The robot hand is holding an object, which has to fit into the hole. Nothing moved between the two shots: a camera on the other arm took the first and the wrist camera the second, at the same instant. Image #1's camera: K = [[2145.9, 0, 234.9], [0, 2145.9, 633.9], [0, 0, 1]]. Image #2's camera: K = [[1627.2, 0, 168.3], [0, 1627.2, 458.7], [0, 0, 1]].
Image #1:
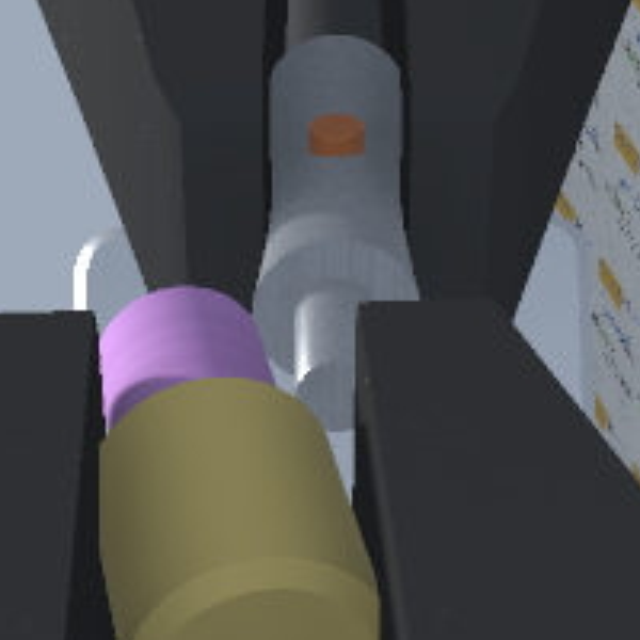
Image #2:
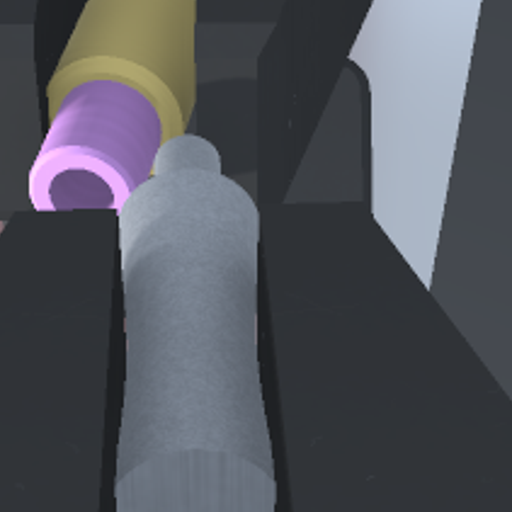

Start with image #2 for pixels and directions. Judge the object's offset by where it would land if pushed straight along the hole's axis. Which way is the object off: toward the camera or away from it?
Toward the camera, 8.3 mm.
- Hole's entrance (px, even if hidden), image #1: [178, 354]

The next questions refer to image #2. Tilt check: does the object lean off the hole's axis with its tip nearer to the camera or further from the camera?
Further

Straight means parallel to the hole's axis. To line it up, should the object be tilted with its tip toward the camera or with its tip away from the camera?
Tilt it 6° with its tip toward the camera.
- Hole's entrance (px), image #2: [81, 196]
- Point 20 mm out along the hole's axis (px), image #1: [125, 157]

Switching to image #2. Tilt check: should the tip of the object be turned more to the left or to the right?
right

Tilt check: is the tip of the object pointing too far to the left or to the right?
left
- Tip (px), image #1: [336, 397]
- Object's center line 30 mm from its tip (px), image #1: [335, 140]
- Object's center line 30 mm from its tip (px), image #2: [194, 447]
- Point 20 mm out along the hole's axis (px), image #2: [10, 373]
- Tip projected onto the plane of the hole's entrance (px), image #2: [194, 140]
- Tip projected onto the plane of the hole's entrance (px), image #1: [347, 428]

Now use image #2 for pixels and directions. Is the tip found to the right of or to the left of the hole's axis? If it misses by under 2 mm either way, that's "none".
Right
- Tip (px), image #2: [187, 162]
